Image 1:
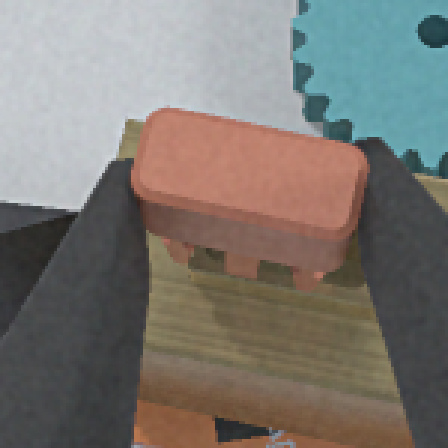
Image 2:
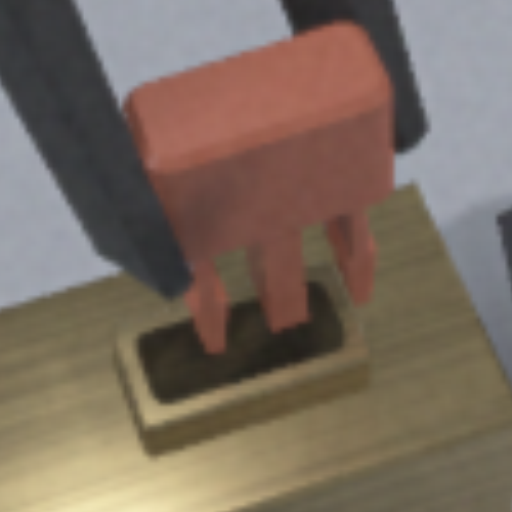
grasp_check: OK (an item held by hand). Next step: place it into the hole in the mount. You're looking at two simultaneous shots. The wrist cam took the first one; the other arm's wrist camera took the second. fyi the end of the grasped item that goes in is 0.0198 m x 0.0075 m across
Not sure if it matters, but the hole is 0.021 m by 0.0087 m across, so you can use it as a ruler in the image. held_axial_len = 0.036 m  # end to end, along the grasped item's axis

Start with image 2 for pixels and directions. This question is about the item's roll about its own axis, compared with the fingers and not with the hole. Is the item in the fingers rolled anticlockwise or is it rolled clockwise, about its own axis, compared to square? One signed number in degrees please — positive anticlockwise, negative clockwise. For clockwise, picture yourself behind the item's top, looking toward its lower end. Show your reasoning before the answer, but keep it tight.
Across its lower end, its midline runs from (196, 325) to (359, 271)
Square in the fingers, that would run from (208, 345) to (347, 252)
So it's rolled about 17° clockwise
Final answer: -17
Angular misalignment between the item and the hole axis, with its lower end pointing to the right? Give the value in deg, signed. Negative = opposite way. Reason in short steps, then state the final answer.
Lower end at (278, 298)
30 mm back along its center line: (260, 129)
If it were straight, that would be at (277, 135)
The difference has a component of 17.5 px to the left
At about 10.75 px/mm, that's 17.5 / 10.75 = 1.6 mm
Its top leans asin(1.6 / 30) = 3° that way, so its lower end points to the right
Final answer: 3
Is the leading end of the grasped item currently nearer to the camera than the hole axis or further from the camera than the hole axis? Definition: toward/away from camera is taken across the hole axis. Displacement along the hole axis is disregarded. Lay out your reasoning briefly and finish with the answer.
Image 2: lower end at (278, 298), hole at (240, 341)
Image 1: lower end at (247, 249), hole at (290, 242)
Let g be the gap along the axis, d the offset away from image 2's camera, and s the offset to the right in image 2
s ≈ 4.0 mm
In image 2 it looks 4.3 mm out along the axis: 0.48 g + 0.88 d - 0.02 s = 4.3
In image 1 it looks -0.9 mm out along the axis: 0.28 g - 0.83 d + 0.48 s = -0.9
Solving: g = 1.8 mm, d = 4.0 mm
Final answer: further
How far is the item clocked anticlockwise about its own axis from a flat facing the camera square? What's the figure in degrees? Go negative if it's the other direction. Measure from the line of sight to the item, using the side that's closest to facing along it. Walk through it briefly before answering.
Across its lower end, its midline runs from (196, 325) to (359, 271)
Square to the camera, that would run from (192, 307) to (364, 289)
So it's rolled about 14° anticlockwise
Final answer: 14
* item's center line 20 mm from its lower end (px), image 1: (248, 209)
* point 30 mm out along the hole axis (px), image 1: (290, 166)
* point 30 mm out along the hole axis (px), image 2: (235, 183)
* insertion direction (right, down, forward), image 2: [0.03, 0.64, 0.77]
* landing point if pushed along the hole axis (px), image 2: (278, 307)
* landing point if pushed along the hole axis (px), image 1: (248, 252)
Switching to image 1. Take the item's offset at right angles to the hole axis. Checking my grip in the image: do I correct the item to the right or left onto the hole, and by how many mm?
Right, 5.5 mm
